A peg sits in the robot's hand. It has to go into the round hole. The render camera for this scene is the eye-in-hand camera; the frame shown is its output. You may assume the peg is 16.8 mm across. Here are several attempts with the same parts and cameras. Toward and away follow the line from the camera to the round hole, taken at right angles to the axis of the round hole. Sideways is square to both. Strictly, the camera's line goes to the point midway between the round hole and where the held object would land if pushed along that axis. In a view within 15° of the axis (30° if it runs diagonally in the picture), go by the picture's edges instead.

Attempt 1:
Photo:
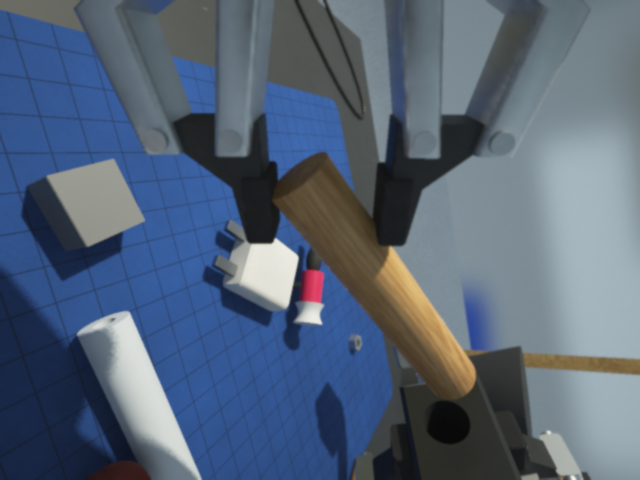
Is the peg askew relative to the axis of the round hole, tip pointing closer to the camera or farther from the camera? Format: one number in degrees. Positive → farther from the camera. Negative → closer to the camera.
5
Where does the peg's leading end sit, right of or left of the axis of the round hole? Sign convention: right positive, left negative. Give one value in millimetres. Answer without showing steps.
4.0
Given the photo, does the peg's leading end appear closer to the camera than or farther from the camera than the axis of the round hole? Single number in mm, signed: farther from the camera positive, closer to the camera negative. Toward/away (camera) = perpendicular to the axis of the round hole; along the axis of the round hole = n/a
1.9

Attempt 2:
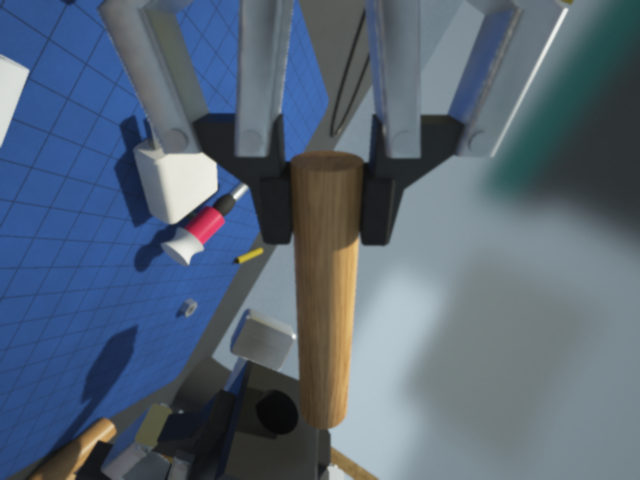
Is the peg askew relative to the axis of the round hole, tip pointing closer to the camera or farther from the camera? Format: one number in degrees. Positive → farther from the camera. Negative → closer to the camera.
17
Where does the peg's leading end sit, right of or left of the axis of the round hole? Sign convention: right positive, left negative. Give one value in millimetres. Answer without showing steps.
11.6

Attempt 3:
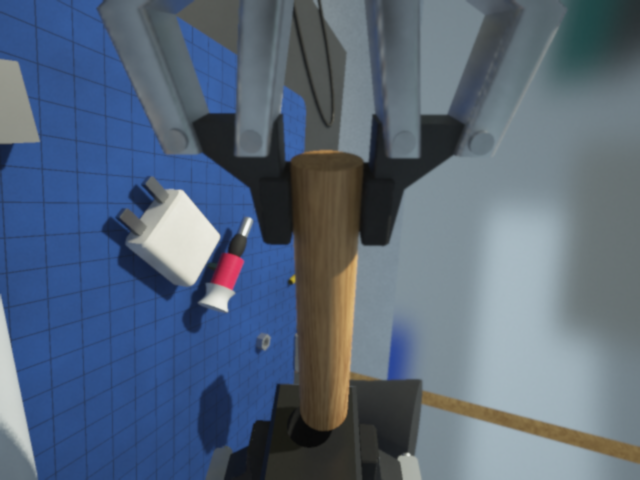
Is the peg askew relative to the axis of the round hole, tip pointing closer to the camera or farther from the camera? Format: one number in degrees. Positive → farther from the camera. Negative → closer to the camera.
0
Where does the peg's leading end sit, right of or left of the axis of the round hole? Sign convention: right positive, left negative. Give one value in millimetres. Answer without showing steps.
5.0
